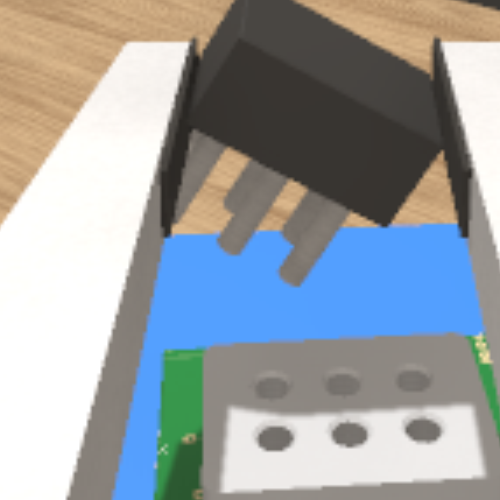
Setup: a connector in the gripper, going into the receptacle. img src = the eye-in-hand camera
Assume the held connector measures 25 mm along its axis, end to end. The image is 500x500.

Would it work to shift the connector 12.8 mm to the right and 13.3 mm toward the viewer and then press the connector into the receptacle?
Not yet. Tilt the connector's top 30 degrees to the left and 3 degrees away from the viewer, pivoting on its leading end. Turn it 4 degrees anticlockwise, as seen from its top. Then make that move, and push it straight in.

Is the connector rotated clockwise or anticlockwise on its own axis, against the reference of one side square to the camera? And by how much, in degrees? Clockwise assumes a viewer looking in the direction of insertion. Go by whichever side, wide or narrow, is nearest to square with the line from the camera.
14 degrees anticlockwise

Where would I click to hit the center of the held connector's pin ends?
[231, 226]

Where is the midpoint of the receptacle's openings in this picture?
[346, 405]

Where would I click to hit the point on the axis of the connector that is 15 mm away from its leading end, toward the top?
[296, 127]

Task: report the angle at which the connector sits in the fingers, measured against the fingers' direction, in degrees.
89

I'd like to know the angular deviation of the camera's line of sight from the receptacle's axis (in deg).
51

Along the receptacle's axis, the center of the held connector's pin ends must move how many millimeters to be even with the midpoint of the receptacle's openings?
14.4 mm

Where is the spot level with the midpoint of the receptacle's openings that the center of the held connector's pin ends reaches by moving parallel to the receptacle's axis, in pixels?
[234, 331]

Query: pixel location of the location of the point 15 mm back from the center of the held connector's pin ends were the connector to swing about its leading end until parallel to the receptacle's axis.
[229, 109]
